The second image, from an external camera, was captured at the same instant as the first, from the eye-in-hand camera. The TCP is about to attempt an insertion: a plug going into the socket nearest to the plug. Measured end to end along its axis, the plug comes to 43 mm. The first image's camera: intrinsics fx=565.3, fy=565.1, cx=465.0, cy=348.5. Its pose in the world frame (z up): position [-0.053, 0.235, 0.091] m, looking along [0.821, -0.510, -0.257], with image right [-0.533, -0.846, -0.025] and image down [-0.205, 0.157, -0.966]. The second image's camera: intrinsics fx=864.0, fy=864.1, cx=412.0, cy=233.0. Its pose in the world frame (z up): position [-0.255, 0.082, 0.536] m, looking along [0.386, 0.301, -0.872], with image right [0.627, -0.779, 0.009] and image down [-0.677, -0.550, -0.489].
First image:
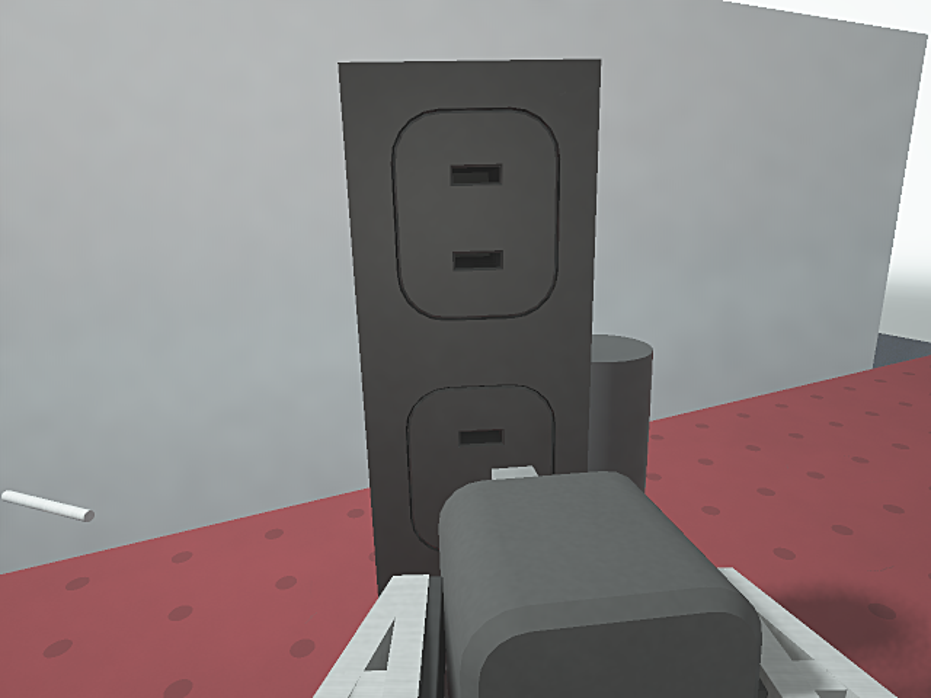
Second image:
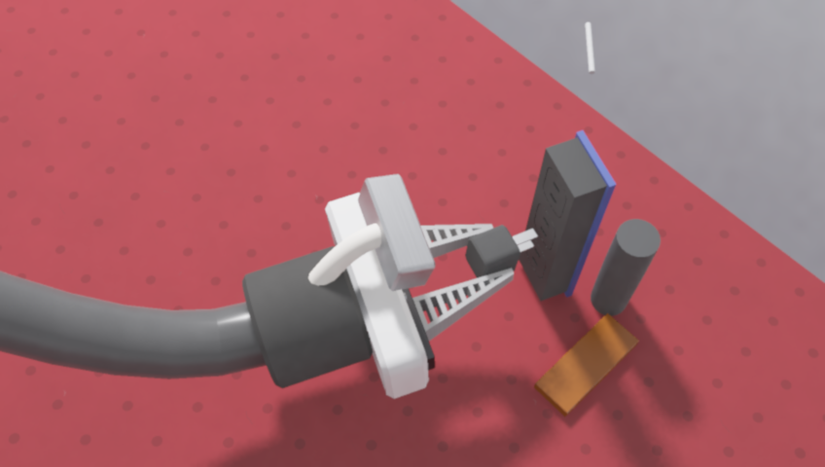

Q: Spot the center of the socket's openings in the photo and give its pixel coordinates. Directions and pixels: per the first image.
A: x=482, y=472

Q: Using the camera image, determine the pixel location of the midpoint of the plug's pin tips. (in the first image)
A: x=512, y=509

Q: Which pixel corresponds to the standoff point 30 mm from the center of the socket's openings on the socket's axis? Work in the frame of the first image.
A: x=503, y=589

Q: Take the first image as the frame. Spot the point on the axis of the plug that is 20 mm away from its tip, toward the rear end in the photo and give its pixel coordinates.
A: x=544, y=586

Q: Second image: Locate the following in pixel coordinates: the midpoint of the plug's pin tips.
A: x=533, y=237

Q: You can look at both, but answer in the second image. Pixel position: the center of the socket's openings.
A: x=544, y=227

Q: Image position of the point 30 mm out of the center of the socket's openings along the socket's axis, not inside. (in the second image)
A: x=503, y=242

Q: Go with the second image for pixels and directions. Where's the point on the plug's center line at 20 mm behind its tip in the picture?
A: x=506, y=248

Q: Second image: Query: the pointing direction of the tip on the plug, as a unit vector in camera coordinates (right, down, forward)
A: [0.90, -0.34, 0.27]

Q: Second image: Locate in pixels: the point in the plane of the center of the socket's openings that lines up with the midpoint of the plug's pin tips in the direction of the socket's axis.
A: x=547, y=232

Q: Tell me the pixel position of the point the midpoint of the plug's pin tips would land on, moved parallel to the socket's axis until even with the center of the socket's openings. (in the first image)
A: x=504, y=479

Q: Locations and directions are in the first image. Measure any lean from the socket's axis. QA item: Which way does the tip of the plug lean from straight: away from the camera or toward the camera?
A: The tip leans 3° away from the camera.

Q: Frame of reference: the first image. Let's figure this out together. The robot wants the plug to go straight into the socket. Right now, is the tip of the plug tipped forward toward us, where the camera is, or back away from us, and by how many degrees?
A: Back away from us, 3 degrees.

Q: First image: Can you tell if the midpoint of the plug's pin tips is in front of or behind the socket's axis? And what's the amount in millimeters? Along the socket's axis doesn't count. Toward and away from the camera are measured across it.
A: 2.2 mm behind

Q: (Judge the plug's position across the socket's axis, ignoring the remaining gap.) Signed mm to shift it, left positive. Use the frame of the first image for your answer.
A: 3.5 mm

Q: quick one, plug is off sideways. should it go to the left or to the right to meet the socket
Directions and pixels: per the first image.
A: to the left

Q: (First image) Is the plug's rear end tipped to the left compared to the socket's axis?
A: No

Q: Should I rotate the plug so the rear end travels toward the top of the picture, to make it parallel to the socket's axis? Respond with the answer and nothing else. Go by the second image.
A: Yes

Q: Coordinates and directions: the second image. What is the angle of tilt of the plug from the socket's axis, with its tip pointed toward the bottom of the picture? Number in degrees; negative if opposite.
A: -2
